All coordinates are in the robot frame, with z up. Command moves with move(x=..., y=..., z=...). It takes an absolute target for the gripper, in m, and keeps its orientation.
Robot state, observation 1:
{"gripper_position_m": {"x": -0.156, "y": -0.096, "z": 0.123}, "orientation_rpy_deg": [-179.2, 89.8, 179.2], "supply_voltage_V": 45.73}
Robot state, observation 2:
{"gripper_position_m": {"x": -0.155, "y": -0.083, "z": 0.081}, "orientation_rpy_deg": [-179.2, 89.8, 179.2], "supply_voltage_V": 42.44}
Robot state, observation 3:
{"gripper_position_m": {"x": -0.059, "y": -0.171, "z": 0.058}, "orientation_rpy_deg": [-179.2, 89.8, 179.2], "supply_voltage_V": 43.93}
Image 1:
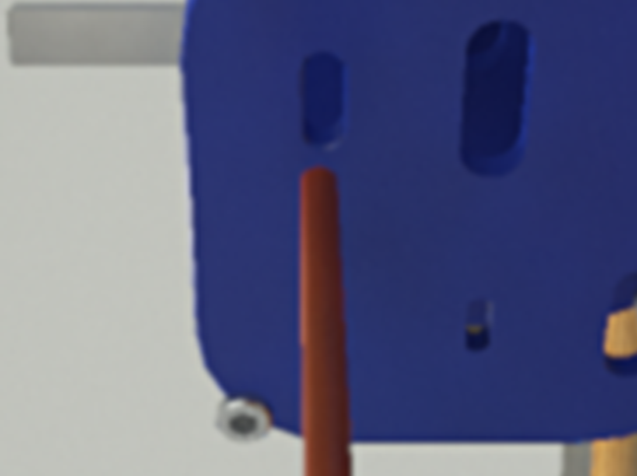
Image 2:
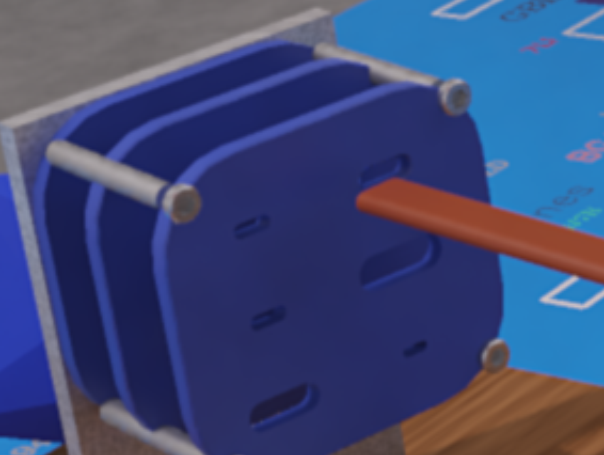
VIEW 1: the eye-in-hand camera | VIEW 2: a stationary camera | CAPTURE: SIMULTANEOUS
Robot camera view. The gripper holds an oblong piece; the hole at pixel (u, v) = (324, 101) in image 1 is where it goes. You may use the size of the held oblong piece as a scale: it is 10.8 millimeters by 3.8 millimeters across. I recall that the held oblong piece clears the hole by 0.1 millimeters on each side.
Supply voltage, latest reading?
43.93 V
